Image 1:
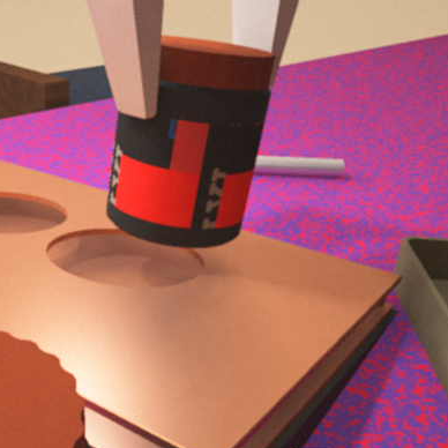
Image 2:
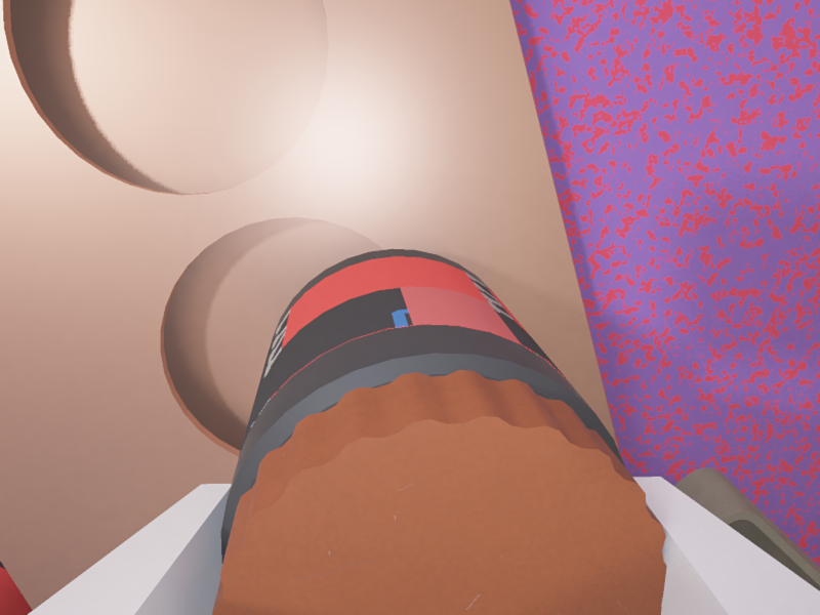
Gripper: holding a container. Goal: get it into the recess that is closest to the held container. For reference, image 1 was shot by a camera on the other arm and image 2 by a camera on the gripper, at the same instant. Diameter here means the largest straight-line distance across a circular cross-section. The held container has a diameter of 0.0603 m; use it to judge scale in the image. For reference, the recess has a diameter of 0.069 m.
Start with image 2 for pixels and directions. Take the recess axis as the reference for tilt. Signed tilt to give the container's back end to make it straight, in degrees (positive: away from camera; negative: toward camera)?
-3.1°

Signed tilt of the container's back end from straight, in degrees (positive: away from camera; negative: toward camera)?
+3.1°

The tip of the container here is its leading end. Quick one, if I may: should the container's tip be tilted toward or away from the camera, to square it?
Away

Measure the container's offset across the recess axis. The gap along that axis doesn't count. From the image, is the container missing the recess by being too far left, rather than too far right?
No

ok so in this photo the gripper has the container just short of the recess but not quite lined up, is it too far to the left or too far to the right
too far to the right

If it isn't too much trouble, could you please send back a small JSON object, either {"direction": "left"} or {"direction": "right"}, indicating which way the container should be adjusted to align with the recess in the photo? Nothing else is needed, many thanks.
{"direction": "left"}

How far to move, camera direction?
1 mm toward the camera.

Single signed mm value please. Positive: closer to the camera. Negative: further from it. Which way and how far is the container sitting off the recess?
-1

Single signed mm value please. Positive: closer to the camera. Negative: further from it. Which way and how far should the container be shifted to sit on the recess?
1
